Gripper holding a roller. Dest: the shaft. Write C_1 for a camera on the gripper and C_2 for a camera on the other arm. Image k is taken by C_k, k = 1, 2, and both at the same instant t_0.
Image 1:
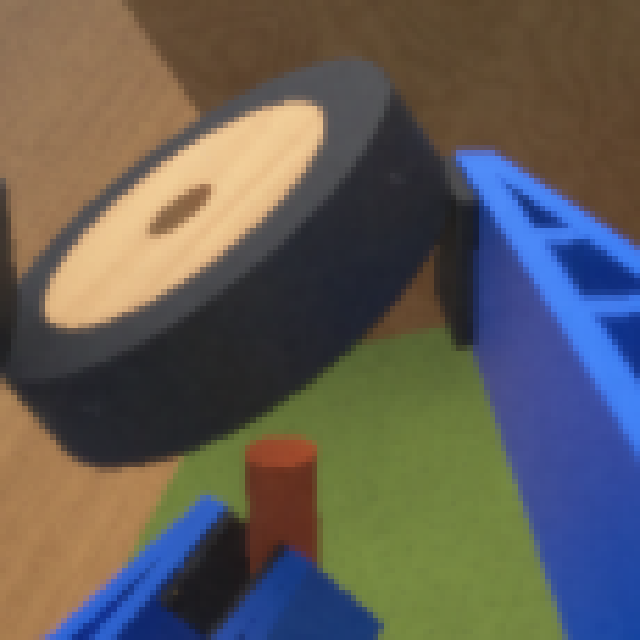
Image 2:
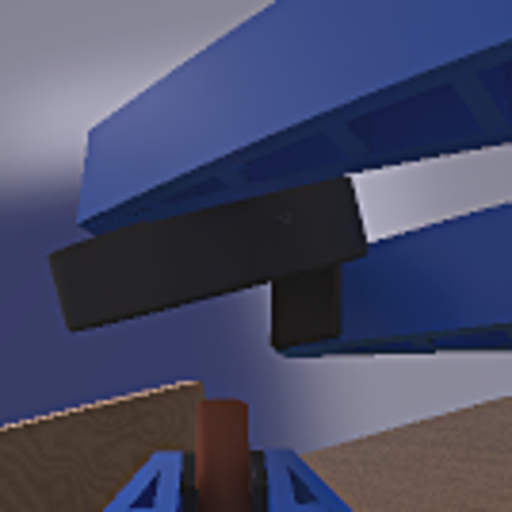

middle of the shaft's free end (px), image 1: (280, 451)
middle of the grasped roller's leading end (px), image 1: (249, 300)
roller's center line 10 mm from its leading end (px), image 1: (199, 234)
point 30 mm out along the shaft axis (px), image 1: (271, 211)
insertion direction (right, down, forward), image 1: [0.04, 0.95, 0.32]
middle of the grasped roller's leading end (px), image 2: (218, 291)
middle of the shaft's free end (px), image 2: (221, 407)
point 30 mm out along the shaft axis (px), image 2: (217, 253)
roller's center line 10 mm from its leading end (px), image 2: (204, 236)
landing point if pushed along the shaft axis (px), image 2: (221, 399)
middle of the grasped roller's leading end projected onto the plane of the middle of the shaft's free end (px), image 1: (256, 460)
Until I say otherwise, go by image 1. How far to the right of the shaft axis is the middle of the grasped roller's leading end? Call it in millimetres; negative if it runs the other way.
-2.9
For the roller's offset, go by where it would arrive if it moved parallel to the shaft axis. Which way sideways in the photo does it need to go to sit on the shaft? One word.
right
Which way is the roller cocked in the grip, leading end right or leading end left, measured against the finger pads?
right
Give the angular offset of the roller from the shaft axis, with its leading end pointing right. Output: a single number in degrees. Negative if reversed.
32
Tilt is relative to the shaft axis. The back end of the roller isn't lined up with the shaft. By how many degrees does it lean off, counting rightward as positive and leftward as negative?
-32°
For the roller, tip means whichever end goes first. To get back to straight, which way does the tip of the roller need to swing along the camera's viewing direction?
Toward the camera
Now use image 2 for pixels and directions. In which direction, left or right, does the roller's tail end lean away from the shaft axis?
left
